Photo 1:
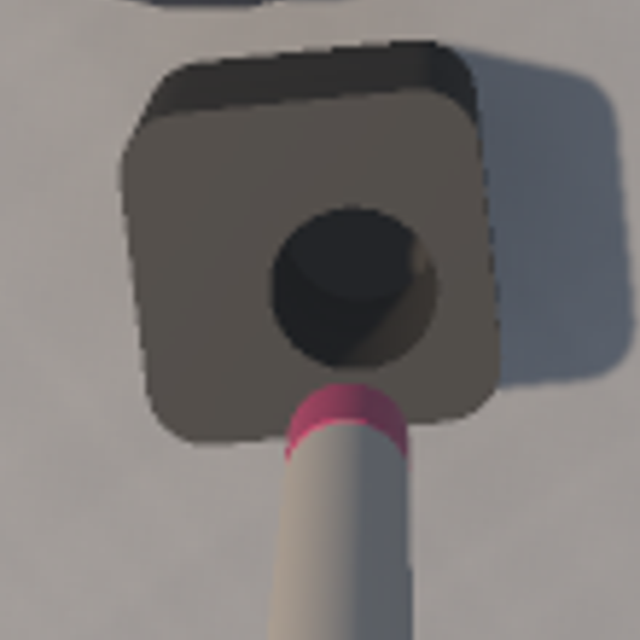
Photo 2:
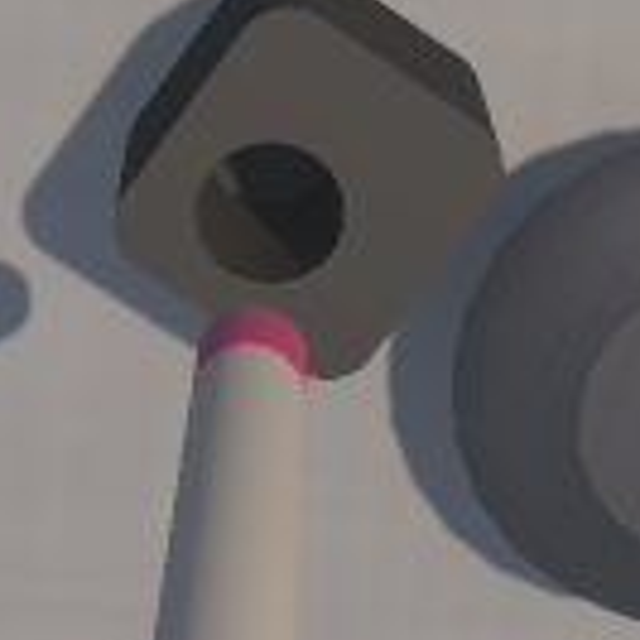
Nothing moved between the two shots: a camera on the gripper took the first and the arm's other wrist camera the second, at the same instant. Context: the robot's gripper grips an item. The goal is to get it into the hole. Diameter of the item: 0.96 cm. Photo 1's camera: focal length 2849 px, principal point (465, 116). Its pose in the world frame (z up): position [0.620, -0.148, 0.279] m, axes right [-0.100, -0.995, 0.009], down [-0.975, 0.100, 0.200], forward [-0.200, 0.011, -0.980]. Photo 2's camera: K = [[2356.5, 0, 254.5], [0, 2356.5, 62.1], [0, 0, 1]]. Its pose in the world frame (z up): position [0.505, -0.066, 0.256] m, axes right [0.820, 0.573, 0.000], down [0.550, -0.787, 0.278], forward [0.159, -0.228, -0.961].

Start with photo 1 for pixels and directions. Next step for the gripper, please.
It's lined up and straight, so push it straight in.
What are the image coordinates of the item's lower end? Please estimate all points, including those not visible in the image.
(348, 436)
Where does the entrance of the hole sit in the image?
(353, 289)
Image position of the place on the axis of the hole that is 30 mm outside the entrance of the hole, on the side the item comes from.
(343, 385)
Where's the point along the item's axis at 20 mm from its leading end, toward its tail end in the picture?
(344, 530)
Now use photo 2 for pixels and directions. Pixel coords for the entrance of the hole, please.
(269, 213)
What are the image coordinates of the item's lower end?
(252, 352)
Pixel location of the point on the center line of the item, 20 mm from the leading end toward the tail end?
(242, 450)
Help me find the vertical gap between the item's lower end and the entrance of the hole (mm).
37.8
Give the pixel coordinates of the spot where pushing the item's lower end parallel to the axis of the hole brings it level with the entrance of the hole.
(252, 207)
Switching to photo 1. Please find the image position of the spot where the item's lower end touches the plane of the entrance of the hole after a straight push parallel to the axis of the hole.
(361, 308)
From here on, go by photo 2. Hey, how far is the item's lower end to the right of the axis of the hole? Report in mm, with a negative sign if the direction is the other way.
-1.8
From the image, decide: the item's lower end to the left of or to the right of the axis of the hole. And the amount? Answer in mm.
1.8 mm left
